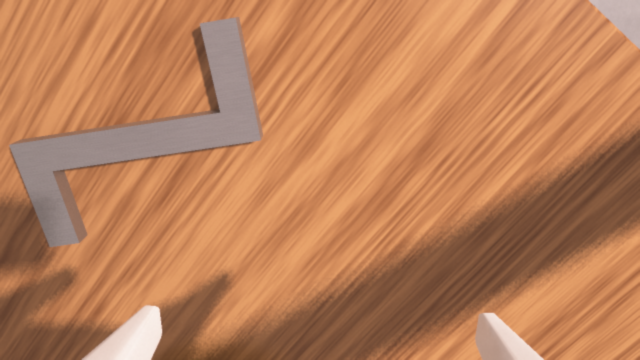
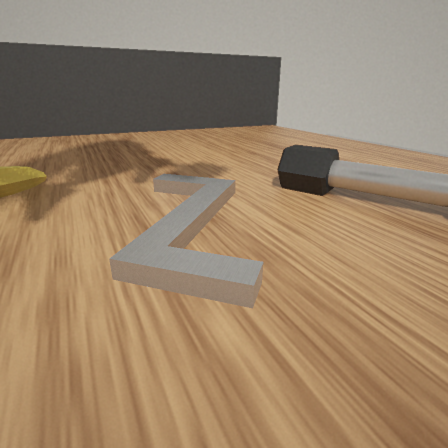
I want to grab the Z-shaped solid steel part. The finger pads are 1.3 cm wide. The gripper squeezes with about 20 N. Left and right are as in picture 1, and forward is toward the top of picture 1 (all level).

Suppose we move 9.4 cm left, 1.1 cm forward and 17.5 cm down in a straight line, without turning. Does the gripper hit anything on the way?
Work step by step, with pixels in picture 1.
Path of the gripper's tip: (318, 323) to (175, 136)
Height above the table: 17.7 cm to 0.2 cm
After 18.8 cm, a finger hits the Z-shaped solid steel part at (101, 146).
Answer: Yes
